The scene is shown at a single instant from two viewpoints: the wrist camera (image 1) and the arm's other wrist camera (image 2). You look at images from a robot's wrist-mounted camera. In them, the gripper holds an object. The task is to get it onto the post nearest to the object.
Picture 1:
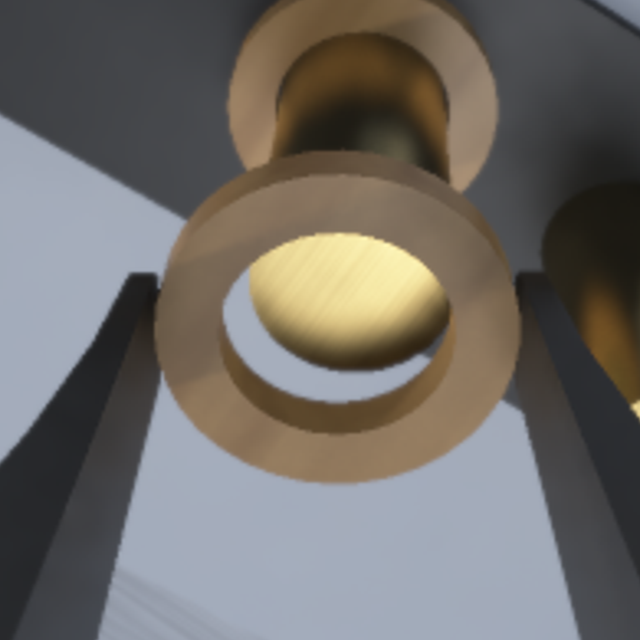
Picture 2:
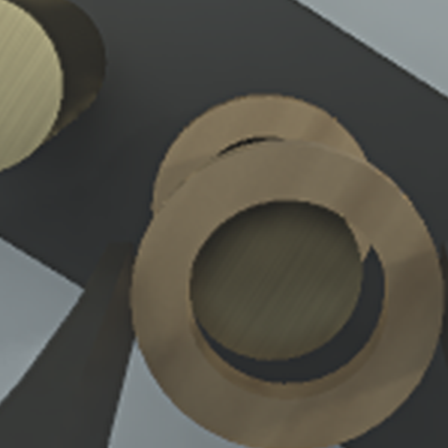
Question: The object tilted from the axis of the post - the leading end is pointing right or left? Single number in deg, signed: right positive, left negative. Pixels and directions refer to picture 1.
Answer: -2
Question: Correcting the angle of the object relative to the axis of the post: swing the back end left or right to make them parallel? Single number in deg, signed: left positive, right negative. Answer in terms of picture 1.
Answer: 2
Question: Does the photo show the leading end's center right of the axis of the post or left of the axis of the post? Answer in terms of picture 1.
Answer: left
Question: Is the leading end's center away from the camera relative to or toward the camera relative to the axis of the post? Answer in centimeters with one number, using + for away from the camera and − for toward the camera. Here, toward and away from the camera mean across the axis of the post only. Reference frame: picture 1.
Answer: -0.05
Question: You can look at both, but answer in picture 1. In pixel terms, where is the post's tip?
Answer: (353,285)
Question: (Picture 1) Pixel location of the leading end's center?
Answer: (337,307)
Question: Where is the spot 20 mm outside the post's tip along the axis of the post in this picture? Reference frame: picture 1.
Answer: (346,423)
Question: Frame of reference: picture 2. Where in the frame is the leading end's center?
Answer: (287,288)
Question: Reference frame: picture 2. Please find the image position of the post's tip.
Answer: (273,272)
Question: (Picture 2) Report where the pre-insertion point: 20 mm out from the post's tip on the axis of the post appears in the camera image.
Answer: (279,324)
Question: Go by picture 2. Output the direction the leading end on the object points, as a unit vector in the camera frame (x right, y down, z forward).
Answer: [0.01, -0.08, 1.00]
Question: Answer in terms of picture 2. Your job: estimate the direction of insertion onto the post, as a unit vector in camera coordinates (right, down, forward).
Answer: [-0.03, -0.08, 1.00]
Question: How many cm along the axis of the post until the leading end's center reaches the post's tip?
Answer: 0.45 cm
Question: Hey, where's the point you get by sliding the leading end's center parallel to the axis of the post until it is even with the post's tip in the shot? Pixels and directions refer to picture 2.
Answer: (285,277)
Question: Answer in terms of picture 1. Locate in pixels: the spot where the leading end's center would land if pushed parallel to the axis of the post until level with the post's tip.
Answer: (339,279)
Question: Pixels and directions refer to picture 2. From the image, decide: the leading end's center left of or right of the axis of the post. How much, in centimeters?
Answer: right, 0.13 cm
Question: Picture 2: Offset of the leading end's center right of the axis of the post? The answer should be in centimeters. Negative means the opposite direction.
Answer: 0.13
